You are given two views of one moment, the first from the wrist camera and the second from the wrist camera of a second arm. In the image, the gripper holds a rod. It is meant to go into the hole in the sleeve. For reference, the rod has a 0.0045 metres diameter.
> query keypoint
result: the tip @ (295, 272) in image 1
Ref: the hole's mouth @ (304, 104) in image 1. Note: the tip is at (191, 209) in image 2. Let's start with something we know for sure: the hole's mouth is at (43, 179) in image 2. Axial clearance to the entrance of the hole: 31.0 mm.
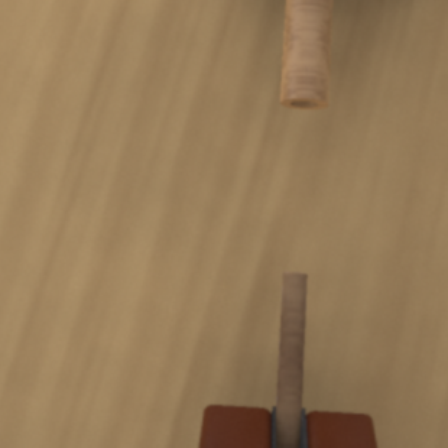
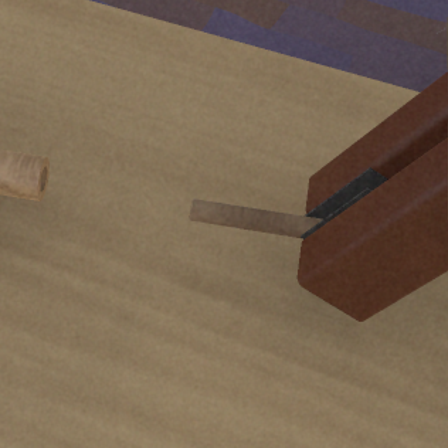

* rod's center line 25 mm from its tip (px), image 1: (288, 423)
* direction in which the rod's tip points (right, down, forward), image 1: [0.06, -0.97, 0.24]
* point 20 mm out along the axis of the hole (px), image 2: (138, 194)
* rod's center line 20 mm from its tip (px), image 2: (290, 225)
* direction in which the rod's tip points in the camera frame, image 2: [-0.97, -0.14, 0.18]
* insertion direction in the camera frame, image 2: [-0.97, -0.14, 0.18]
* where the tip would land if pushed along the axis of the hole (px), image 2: (44, 185)
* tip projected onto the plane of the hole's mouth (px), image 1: (303, 106)

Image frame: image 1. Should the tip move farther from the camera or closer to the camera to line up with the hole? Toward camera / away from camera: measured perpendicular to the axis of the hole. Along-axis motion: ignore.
closer

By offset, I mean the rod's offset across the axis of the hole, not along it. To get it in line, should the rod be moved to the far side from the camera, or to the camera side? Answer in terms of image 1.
To the camera side, 2.0 mm.

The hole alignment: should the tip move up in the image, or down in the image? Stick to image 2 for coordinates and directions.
up

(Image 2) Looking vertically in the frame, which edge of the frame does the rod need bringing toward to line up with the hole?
The top edge
